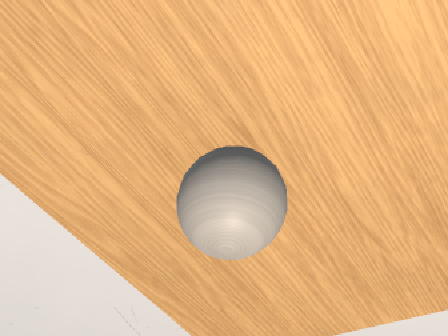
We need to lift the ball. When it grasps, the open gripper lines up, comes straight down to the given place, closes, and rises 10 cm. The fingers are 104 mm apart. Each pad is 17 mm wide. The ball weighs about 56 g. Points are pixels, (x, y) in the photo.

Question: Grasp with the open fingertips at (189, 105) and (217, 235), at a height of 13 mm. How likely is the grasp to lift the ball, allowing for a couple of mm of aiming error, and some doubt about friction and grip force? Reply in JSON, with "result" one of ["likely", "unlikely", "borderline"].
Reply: {"result": "likely"}
